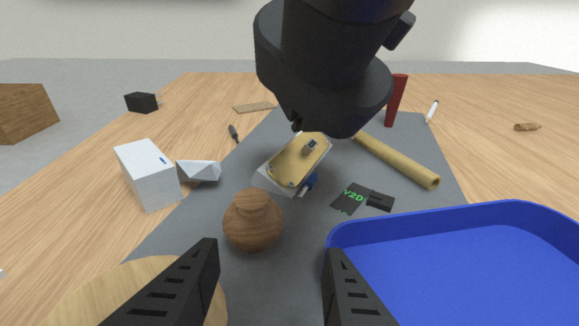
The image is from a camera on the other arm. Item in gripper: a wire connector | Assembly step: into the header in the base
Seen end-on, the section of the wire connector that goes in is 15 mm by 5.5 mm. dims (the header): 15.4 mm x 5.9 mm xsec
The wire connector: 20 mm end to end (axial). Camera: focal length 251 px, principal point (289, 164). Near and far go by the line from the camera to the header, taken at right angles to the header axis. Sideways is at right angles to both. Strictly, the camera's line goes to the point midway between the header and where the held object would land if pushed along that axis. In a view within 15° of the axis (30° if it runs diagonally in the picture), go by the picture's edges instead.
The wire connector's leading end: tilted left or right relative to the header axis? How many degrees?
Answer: Right, 13.6°
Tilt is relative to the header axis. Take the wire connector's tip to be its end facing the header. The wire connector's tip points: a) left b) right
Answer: b
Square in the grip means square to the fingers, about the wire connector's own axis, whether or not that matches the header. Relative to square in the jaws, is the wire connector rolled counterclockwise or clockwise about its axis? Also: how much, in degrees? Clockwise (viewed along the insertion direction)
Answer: Unclear from this view: somewhere between 41.0° clockwise and 11.0° clockwise. I'd look again from closer, or from another side.
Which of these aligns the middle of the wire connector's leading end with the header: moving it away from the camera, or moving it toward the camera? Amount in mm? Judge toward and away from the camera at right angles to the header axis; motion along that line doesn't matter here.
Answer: Toward, 3.4 mm
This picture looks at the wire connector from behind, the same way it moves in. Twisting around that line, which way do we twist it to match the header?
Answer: Counterclockwise.
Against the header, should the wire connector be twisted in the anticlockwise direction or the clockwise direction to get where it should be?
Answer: anticlockwise
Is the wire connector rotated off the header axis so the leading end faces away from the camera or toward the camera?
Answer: Away
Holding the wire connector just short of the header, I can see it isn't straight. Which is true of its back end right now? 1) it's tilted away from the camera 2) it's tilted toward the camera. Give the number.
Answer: 2
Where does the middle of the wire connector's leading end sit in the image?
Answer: (298, 129)
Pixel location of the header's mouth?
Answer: (312, 143)
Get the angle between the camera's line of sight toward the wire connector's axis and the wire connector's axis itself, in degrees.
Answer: 46.3°
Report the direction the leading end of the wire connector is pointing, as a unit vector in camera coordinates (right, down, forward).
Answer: [-0.15, 0.60, 0.79]
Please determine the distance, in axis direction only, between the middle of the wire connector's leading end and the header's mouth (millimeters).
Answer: 2.7 mm
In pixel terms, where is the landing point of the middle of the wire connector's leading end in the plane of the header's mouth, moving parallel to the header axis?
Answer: (297, 131)
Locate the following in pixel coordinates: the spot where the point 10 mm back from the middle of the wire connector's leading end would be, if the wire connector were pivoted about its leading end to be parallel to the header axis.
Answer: (303, 122)
